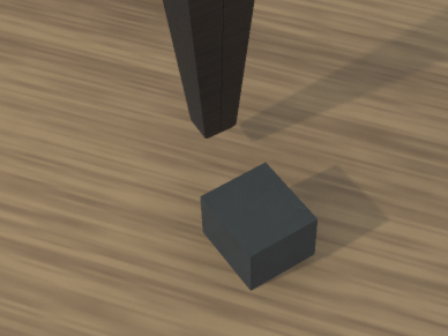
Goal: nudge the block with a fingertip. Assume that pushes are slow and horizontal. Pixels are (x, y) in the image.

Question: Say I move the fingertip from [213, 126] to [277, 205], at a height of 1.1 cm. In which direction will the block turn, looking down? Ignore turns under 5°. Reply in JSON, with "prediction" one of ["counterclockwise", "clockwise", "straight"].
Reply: {"prediction": "clockwise"}
